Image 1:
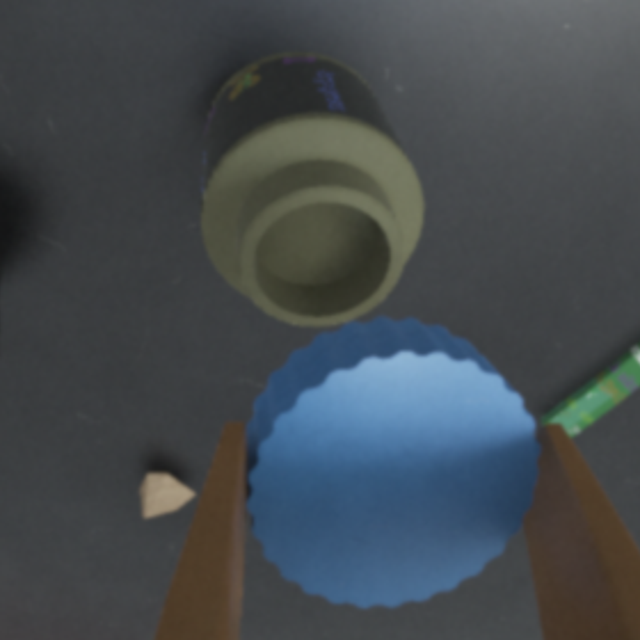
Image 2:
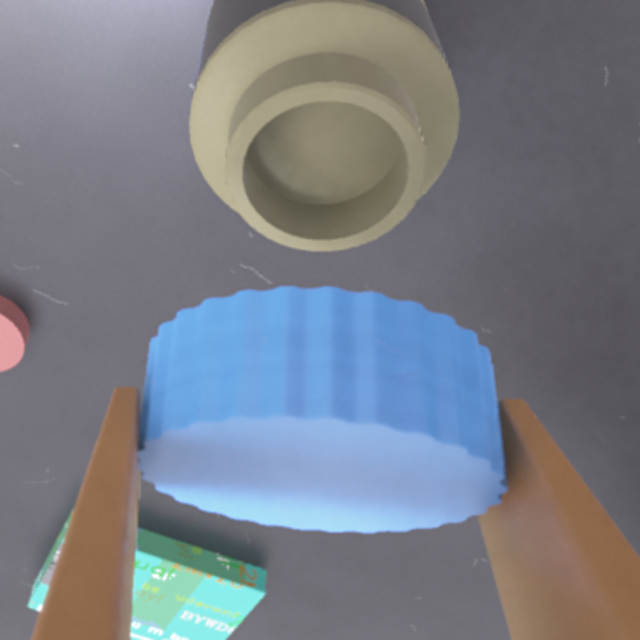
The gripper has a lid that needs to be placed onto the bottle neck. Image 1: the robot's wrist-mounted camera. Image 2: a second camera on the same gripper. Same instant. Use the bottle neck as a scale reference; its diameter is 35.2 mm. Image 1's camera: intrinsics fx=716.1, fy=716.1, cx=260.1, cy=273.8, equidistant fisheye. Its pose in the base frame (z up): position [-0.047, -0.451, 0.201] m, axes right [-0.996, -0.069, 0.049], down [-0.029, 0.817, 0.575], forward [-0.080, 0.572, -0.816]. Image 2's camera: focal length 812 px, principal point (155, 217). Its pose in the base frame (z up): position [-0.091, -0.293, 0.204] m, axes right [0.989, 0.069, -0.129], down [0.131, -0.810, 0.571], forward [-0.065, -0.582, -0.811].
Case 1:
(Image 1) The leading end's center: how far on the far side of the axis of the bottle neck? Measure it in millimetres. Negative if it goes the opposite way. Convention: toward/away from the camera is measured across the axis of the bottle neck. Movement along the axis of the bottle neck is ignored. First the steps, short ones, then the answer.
Image 1: leading end at (379, 444), bottle neck at (322, 262)
Image 2: leading end at (313, 369), bottle neck at (324, 174)
Let g be the gap along the axis, d the offset away from image 1's camera, and s the offset to the right in image 1
s ≈ 3.0 mm
In image 1 it looks 29.6 mm out along the axis: 0.57 g + 0.82 d - 0.01 s = 29.6
In image 2 it looks 24.6 mm out along the axis: 0.53 g - 0.85 d + 0.05 s = 24.6
Solving: g = 49.2 mm, d = 1.9 mm
Final answer: 1.9

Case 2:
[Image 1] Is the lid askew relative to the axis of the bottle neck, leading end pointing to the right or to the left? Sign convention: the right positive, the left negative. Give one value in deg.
-5

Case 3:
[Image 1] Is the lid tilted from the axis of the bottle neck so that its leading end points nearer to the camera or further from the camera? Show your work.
If it were straight, the lid would be seen about 50° from end-on
It's seen about 31° from end-on
Its rear end leans 50 - 31 = 19° nearer to the camera, so its leading end points further from the camera
Final answer: further
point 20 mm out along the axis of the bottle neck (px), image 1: (335, 323)
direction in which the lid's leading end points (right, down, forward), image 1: [-0.05, -0.25, 0.97]
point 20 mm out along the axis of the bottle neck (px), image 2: (329, 242)
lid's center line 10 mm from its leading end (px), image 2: (312, 446)
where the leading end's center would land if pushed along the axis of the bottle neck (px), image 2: (305, 168)
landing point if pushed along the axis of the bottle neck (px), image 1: (338, 266)
